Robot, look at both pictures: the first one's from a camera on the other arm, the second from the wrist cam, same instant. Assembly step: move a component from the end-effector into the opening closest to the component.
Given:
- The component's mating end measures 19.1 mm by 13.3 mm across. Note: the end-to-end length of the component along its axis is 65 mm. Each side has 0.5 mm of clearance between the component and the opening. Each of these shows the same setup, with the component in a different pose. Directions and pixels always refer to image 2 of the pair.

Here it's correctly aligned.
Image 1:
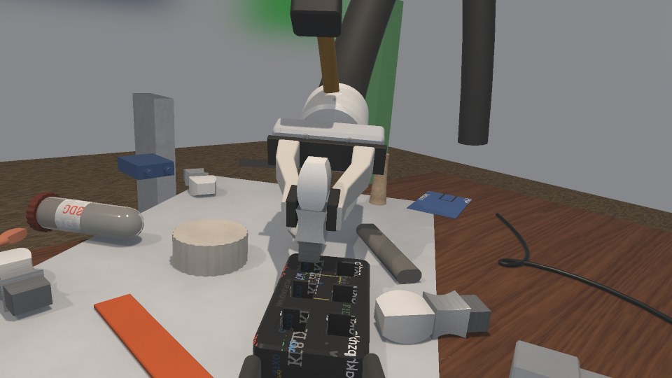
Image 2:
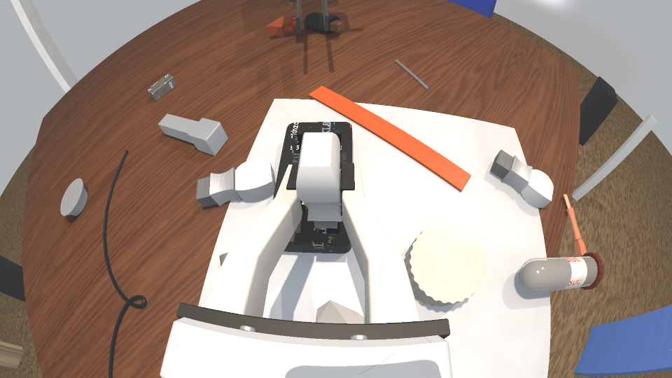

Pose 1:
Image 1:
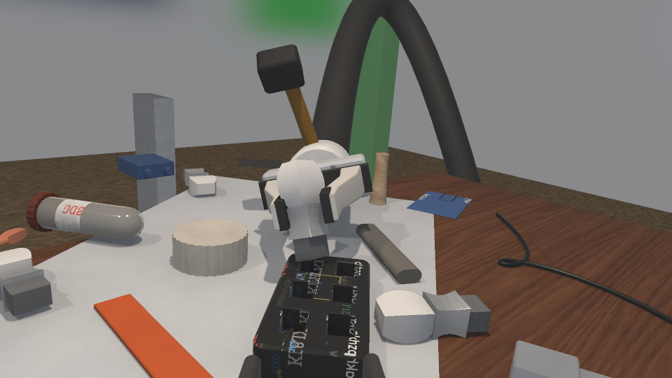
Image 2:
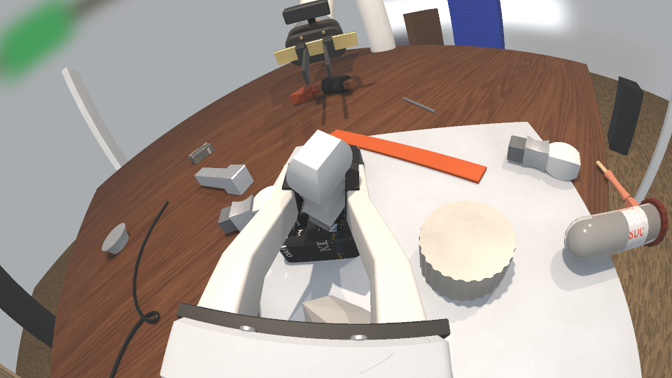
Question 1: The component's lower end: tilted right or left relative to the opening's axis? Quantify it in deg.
left, 6 degrees
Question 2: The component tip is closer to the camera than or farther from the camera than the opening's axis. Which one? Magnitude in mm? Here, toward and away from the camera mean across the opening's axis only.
farther, 1 mm
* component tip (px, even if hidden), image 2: (327, 214)
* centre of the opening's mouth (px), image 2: (332, 219)

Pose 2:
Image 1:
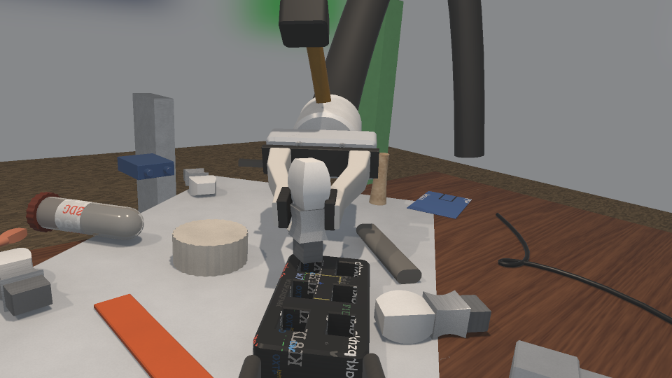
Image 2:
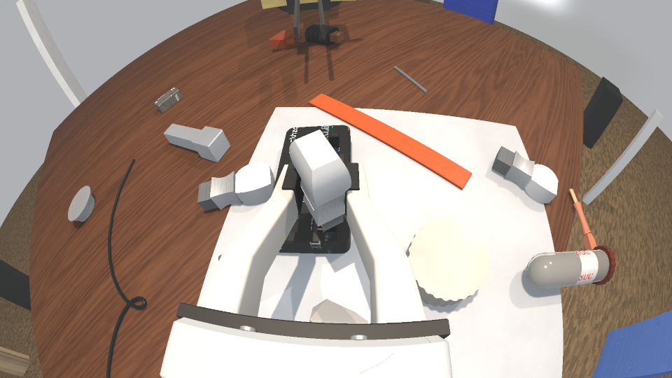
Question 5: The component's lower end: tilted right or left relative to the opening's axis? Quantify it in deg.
left, 2 degrees
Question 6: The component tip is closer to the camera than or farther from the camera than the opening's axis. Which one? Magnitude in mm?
closer, 1 mm
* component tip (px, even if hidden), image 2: (326, 214)
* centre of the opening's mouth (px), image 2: (324, 217)

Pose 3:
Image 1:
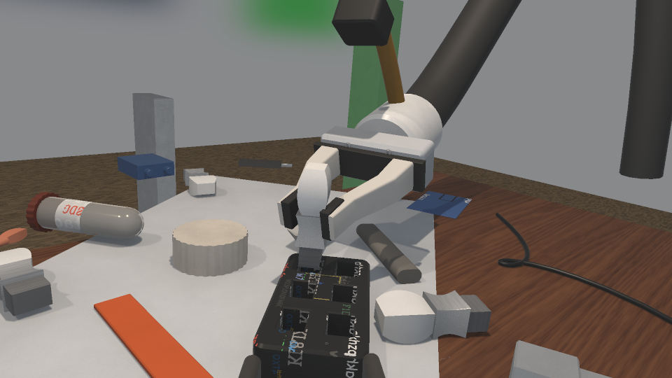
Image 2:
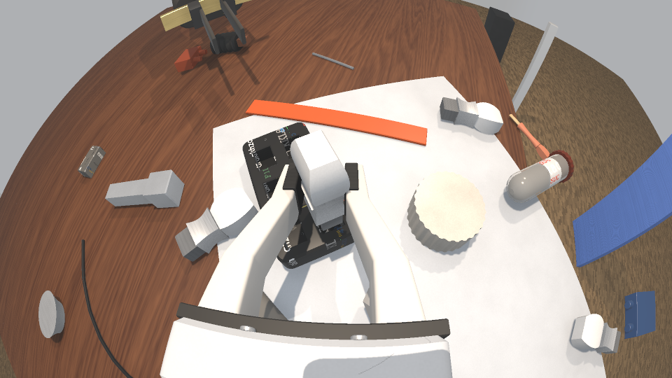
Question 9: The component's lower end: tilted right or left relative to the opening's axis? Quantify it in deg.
0 degrees
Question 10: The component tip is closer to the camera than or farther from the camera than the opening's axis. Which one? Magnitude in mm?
0 mm
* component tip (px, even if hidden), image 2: (326, 214)
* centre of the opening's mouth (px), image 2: (327, 215)

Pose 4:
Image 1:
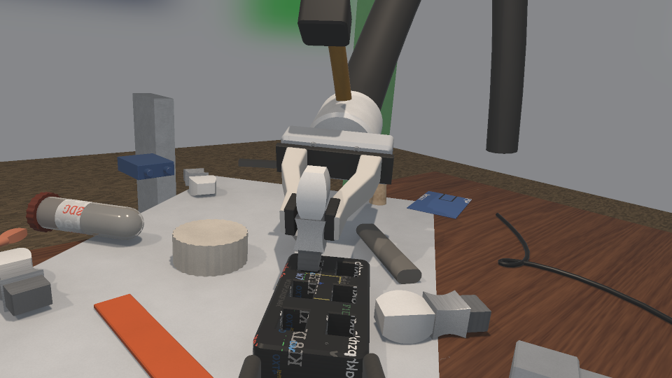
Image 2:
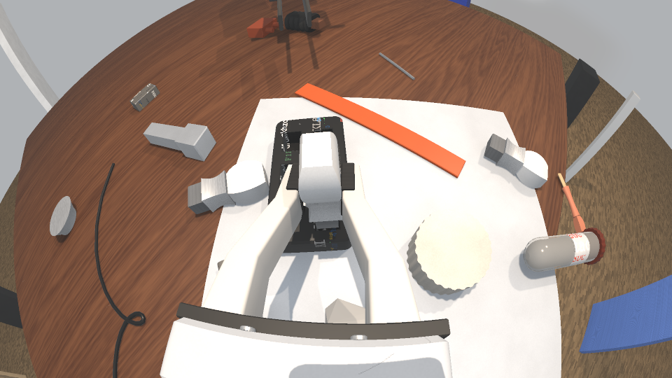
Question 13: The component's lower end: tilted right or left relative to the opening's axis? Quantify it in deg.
0 degrees
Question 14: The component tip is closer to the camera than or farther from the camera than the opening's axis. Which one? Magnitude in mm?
0 mm
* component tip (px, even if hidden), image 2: (327, 214)
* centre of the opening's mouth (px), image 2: (326, 214)

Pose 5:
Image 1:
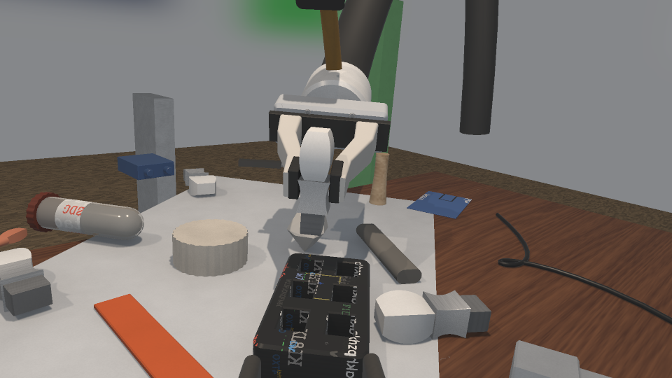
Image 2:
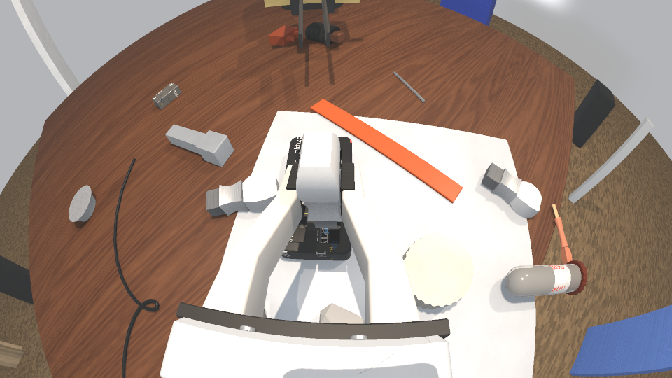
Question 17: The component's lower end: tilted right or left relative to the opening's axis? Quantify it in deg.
0 degrees
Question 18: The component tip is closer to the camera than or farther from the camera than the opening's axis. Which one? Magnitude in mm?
0 mm
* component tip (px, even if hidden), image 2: (327, 214)
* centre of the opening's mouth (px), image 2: (329, 229)
